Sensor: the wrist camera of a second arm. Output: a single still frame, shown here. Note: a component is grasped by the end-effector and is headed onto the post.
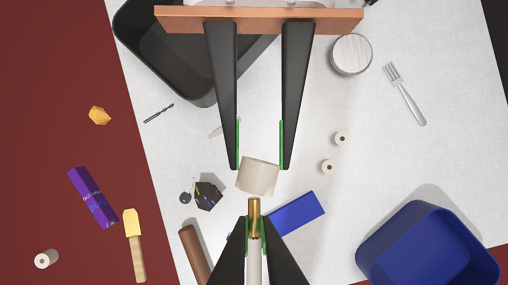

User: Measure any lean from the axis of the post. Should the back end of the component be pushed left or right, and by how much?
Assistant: Left, 14°
